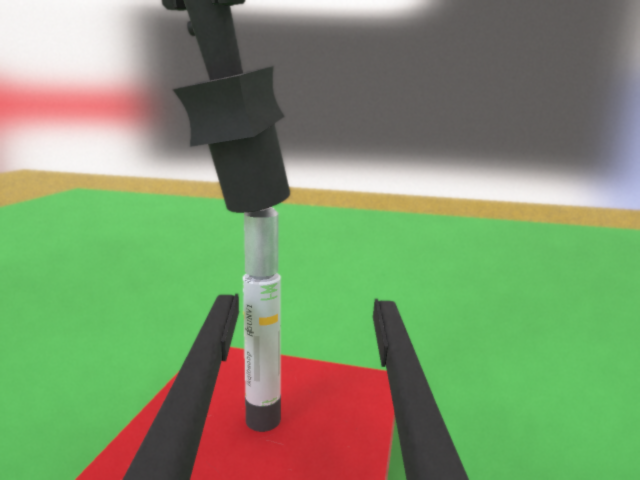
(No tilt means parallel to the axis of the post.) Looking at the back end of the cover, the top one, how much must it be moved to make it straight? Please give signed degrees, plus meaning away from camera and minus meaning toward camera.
+4°

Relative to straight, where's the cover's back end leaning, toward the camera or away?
It's leaning toward the camera.

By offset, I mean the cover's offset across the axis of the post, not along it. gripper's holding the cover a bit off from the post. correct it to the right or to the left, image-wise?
to the right

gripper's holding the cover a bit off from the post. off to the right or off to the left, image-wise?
to the left

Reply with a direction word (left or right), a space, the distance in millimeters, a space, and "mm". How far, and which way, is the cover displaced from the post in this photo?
left 0.7 mm

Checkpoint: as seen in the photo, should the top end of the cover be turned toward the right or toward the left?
right

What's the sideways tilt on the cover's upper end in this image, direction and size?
Left, 13°
